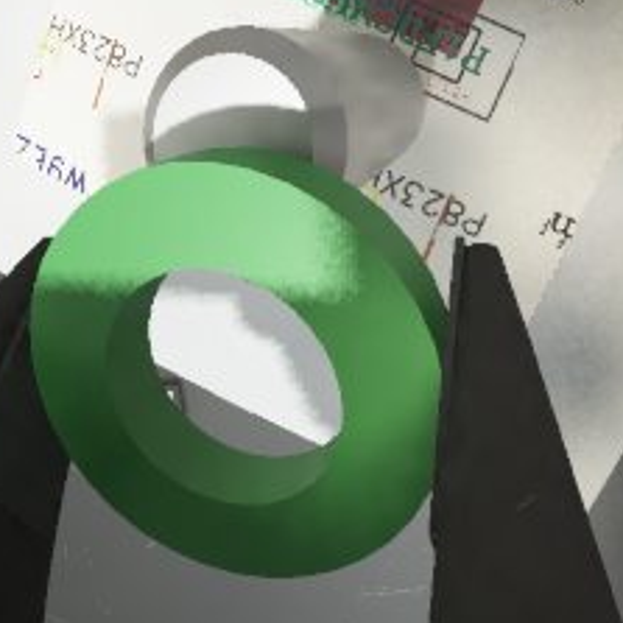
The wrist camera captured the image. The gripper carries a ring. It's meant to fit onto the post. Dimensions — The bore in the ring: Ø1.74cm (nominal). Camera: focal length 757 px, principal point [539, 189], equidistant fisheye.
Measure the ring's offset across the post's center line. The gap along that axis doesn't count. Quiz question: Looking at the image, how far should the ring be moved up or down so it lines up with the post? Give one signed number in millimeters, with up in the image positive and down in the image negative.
+15 mm
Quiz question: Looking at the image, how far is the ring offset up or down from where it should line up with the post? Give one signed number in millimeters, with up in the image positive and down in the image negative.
-15 mm
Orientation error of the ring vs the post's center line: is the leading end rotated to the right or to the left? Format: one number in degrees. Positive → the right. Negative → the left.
0
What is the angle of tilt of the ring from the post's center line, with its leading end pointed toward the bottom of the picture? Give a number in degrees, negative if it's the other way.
0
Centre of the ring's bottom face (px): [252, 354]
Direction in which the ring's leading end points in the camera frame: [0.00, -0.18, 0.98]
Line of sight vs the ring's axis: 32°
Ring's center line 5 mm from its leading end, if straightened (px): [227, 382]
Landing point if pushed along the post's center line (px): [256, 349]
